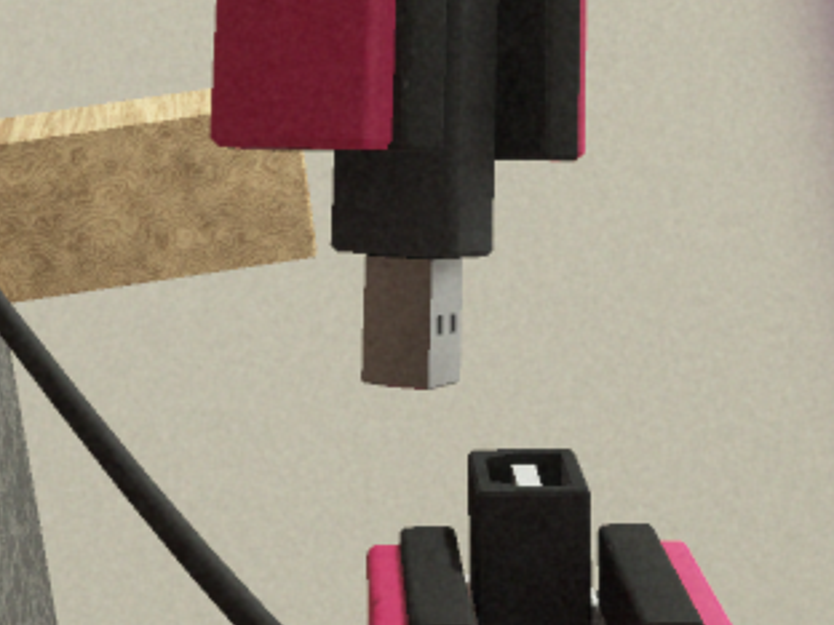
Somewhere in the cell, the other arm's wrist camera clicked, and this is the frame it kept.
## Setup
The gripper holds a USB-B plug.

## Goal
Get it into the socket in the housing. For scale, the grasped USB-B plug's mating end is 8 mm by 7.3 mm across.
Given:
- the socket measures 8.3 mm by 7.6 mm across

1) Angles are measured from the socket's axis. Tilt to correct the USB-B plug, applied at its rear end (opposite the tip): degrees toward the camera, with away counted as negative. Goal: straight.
12°
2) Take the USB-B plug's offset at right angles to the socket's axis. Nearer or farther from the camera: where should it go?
farther
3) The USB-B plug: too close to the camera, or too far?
Too close
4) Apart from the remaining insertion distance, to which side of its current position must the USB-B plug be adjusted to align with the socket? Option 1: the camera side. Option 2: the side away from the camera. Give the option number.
2
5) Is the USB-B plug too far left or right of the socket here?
left
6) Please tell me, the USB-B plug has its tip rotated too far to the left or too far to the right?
Too far to the left.
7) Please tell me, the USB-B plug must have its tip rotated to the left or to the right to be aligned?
To the right.
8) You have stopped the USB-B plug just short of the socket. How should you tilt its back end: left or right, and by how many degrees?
Left, 2°
